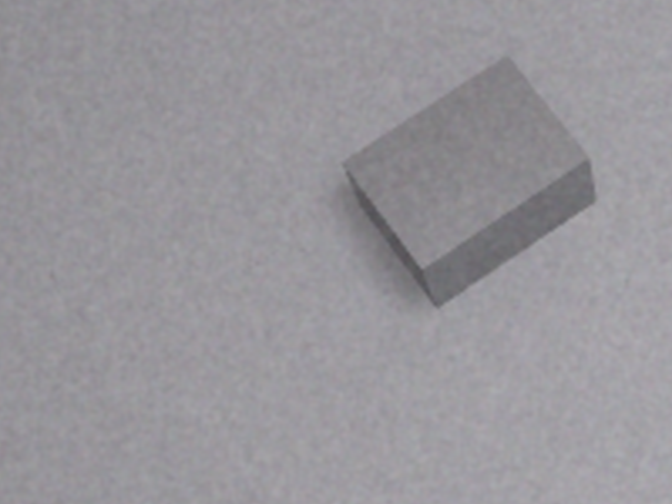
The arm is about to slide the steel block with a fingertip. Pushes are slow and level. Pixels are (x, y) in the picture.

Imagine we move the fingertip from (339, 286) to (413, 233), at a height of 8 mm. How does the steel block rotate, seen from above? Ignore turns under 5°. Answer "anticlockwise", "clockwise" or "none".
none
